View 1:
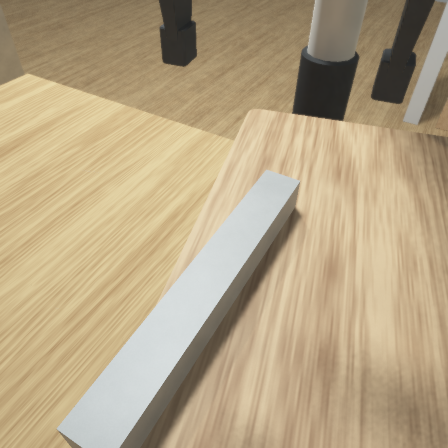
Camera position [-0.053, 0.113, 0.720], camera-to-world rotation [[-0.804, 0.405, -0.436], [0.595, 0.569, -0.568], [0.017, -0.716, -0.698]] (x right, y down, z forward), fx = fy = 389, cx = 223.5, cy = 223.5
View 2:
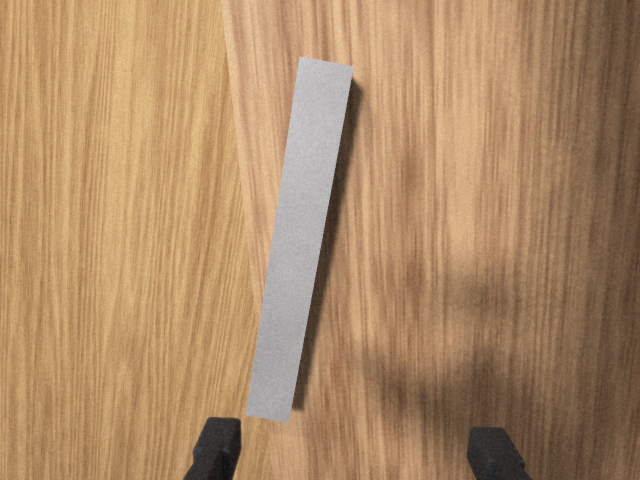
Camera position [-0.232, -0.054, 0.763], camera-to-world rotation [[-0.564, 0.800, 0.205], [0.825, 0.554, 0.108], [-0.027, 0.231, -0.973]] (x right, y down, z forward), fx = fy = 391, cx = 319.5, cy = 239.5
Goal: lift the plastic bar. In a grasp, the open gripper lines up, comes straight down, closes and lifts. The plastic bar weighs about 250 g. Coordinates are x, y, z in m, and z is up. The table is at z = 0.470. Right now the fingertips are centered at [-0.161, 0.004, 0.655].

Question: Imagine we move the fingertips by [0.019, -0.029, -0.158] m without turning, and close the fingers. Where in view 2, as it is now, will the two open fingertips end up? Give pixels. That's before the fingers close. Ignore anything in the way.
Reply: [242, 275] and [343, 278]

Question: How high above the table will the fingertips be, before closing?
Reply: 0.027 m

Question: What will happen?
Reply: It's held firmly, and lifts cleanly.
